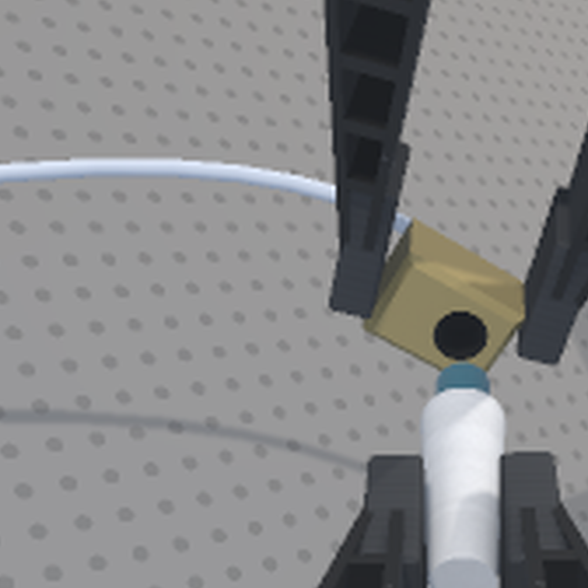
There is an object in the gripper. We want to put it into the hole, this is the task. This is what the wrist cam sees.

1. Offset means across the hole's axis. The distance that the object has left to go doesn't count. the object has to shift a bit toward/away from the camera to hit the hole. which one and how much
toward, 3.9 mm
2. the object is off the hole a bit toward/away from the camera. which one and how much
away, 3.9 mm
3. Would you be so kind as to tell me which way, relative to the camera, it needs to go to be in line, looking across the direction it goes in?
Toward the camera
